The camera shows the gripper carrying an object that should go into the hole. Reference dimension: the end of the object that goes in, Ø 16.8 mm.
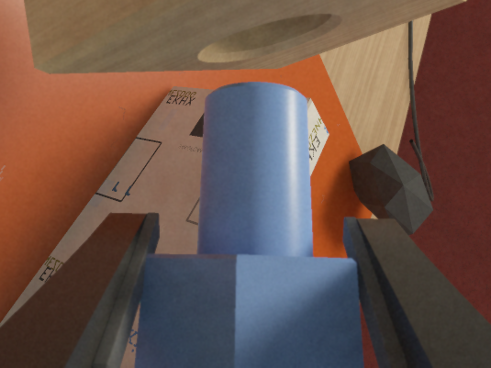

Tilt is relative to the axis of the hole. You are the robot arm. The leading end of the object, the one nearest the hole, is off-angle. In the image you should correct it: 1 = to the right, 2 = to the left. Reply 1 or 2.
2
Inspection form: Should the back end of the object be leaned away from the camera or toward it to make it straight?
The back end should be leaned 13° away from the camera.
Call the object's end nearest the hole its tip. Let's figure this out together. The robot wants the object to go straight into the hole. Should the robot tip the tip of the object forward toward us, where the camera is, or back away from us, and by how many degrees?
Forward toward us, 13 degrees.
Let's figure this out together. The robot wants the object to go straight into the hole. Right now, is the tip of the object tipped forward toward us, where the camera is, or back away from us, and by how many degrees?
Back away from us, 13 degrees.
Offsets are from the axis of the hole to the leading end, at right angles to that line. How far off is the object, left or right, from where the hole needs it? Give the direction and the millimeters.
5 mm left
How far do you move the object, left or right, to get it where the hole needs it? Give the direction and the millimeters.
5 mm right
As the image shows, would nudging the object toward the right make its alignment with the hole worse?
No
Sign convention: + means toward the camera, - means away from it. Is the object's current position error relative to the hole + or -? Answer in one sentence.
The error is -.
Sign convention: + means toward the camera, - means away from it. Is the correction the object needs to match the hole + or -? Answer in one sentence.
The correction is +.
